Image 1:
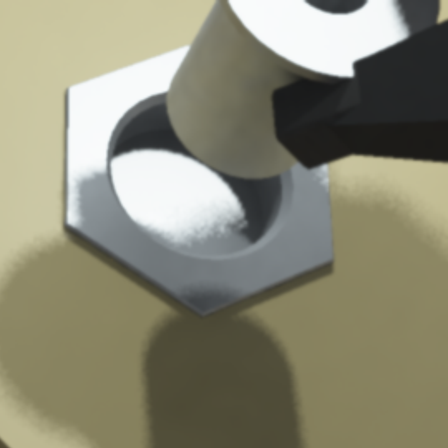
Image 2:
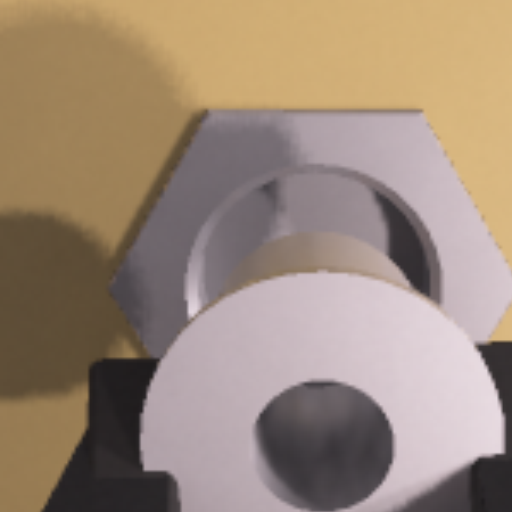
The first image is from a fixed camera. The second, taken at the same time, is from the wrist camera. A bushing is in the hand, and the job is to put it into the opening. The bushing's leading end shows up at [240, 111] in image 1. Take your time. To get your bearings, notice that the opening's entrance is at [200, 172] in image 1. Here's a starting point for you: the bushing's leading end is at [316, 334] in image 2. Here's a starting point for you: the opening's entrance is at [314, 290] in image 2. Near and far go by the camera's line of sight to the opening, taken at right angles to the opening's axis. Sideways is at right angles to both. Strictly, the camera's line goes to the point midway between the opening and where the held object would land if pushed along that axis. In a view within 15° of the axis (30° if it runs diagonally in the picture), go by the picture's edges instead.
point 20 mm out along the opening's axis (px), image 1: [244, 105]
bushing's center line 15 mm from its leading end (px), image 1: [277, 55]
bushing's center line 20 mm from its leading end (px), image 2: [319, 395]
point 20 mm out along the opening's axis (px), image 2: [316, 339]
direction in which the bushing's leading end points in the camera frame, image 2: [-0.09, -0.13, 0.99]
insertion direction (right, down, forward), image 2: [-0.09, -0.13, 0.99]
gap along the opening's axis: 18.1 mm
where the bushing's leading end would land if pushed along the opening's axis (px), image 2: [314, 290]
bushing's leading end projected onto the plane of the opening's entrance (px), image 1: [200, 172]

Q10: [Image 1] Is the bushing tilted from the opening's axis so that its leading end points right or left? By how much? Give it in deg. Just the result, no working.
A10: 0 degrees
